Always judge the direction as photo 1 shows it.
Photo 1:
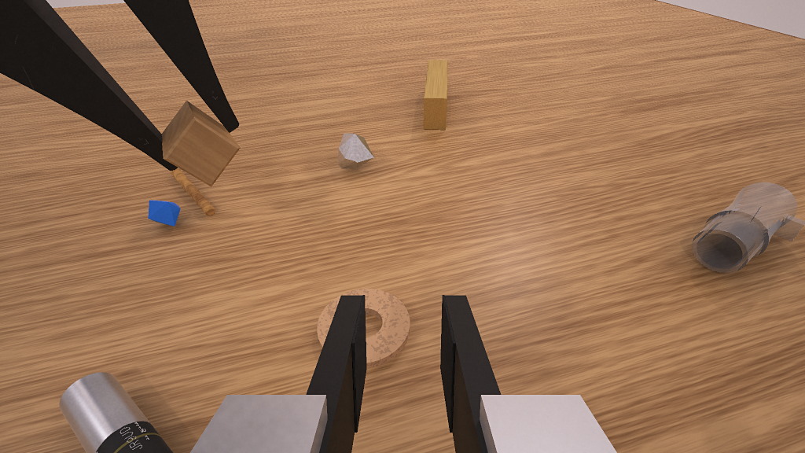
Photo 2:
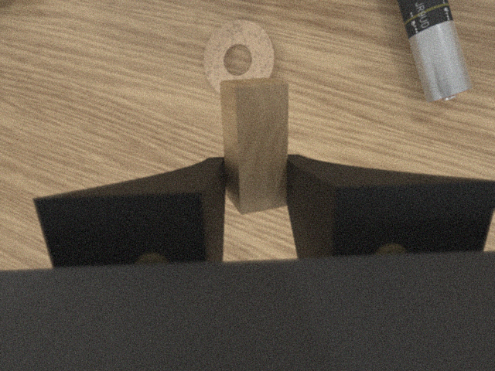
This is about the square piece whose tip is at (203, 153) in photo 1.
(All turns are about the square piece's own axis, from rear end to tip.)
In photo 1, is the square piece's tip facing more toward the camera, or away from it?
Toward

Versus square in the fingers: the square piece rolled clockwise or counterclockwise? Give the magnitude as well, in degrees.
18° counterclockwise
